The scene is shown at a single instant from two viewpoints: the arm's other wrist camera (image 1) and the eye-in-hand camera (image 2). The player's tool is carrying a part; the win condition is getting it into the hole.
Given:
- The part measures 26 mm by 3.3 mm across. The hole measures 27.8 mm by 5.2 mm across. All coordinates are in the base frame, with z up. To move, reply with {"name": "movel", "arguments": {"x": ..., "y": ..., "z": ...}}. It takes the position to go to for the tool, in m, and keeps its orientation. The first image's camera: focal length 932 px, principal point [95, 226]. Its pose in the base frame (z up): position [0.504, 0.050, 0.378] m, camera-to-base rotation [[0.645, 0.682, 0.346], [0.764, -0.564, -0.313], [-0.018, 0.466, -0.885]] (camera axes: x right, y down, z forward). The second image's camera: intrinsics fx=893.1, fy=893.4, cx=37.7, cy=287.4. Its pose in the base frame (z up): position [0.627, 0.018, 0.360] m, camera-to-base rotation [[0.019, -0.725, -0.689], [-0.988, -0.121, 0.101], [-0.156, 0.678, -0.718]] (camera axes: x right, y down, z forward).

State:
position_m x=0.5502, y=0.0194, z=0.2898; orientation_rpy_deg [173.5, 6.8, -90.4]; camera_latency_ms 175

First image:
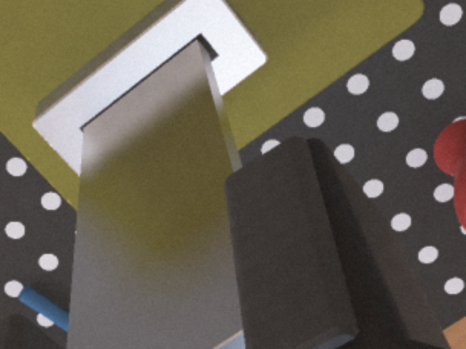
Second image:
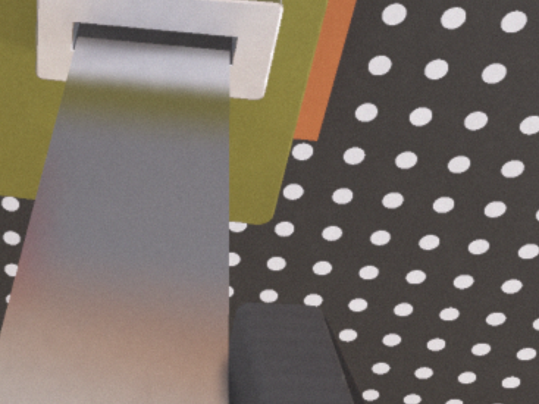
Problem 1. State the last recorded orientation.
[173.5, 6.8, -90.4]

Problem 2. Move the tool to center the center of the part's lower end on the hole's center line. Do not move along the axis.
{"name": "movel", "arguments": {"x": 0.5511, "y": 0.0194, "z": 0.2898}}
